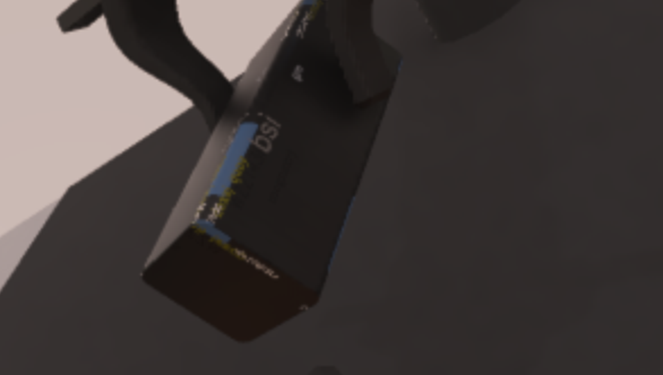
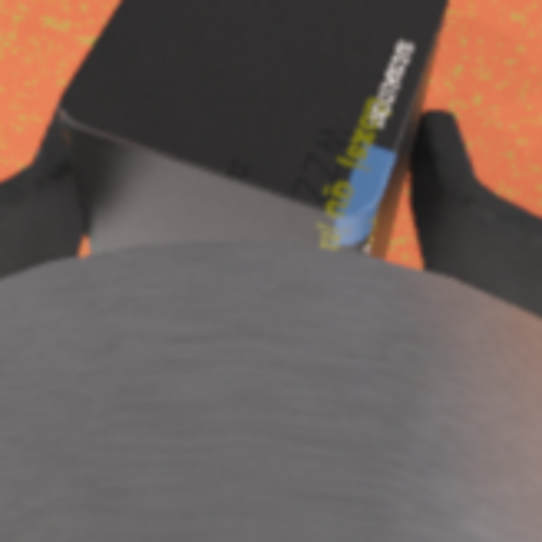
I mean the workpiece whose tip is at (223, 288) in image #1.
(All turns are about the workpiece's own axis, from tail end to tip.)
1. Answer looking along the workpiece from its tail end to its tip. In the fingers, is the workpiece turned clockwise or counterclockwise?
clockwise
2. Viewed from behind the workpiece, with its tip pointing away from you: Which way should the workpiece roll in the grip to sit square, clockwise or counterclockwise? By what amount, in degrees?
19.1° counterclockwise
